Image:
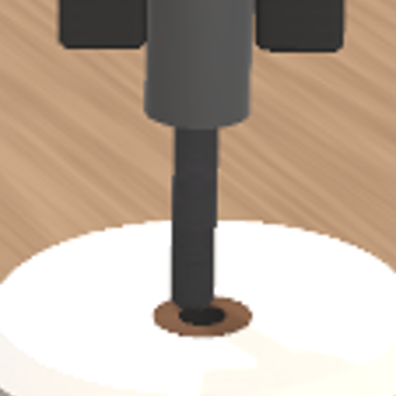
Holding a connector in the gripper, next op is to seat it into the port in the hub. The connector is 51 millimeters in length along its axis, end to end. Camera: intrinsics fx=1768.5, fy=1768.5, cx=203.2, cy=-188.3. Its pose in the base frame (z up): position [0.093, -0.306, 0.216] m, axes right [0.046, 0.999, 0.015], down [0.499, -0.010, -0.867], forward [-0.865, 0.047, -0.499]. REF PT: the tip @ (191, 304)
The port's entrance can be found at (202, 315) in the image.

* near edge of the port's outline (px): (202, 326)
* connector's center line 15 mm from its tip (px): (196, 143)
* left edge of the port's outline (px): (177, 315)
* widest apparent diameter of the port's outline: 48 px
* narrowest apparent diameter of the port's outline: 21 px
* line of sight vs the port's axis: 66°
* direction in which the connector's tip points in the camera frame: [-0.03, 0.99, 0.17]
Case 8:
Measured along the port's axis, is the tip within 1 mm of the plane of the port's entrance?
yes
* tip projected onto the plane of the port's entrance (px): (191, 305)
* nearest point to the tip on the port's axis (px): (202, 314)
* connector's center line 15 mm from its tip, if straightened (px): (191, 142)
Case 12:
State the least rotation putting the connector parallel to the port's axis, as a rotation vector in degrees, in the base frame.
[1, -1, 1]
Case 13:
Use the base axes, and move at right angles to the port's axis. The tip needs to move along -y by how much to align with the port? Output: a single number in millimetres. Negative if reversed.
-0.8
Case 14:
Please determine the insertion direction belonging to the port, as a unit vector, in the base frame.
[0.37, 0.00, -0.93]
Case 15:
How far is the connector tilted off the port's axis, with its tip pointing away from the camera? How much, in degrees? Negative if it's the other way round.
+1
